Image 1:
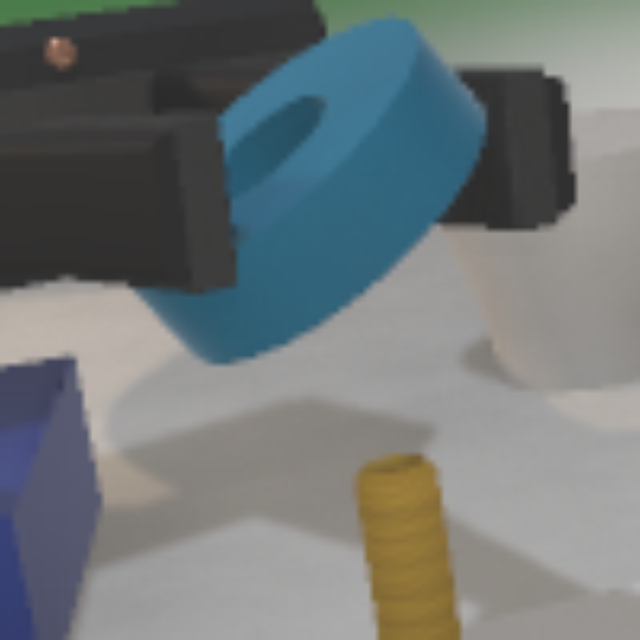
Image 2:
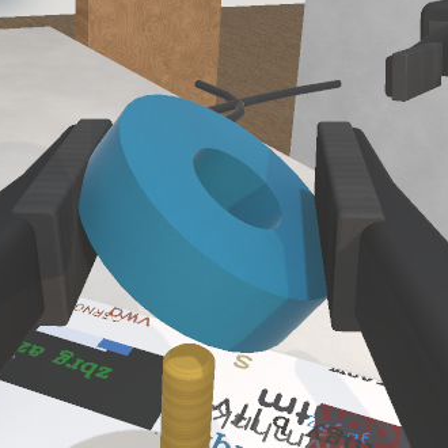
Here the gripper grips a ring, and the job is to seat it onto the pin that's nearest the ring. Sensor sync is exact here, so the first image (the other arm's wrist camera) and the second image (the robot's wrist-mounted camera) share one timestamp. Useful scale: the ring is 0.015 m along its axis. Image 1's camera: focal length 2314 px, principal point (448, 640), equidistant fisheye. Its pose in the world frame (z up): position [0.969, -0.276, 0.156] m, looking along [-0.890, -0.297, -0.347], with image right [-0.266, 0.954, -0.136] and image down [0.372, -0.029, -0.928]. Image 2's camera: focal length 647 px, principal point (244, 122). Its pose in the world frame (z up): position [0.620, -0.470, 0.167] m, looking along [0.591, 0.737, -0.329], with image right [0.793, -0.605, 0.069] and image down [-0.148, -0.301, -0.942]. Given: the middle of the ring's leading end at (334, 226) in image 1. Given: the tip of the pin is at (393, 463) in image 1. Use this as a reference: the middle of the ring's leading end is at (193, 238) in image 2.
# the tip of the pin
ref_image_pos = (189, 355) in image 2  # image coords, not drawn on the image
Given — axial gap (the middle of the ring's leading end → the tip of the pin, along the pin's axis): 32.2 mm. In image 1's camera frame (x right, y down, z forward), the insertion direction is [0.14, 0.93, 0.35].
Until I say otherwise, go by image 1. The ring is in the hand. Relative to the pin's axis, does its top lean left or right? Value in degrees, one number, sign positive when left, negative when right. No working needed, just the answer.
+30
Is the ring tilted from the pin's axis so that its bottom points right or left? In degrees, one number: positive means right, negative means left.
+30
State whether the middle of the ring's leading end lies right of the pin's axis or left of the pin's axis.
left
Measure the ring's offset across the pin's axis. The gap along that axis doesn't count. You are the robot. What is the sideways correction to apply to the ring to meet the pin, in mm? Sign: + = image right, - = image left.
+3.1 mm
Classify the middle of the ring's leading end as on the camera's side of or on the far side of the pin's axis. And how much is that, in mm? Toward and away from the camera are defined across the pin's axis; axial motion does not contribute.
far side, 4.9 mm
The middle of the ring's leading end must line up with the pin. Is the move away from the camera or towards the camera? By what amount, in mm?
towards, 4.9 mm
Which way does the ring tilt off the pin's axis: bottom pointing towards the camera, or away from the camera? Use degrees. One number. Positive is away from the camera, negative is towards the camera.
+14
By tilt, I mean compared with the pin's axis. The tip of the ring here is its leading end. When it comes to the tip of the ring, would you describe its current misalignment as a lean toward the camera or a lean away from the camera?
Away
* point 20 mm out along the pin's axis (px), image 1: (372, 319)
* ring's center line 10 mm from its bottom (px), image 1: (286, 173)
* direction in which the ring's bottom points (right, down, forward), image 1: [0.60, 0.63, 0.49]
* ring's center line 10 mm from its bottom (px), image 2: (223, 203)
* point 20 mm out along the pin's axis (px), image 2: (193, 276)
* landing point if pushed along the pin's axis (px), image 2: (187, 374)
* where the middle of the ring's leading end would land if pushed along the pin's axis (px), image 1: (369, 457)
